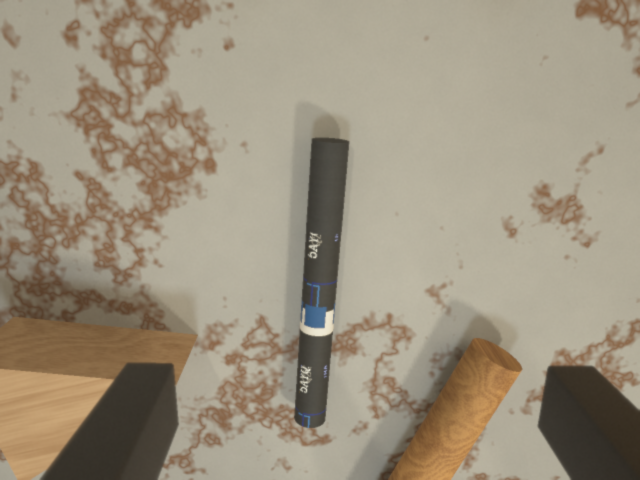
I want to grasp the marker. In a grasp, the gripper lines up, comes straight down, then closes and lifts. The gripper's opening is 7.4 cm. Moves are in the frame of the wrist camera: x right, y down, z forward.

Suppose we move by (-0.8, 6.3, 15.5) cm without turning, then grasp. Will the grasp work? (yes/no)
no
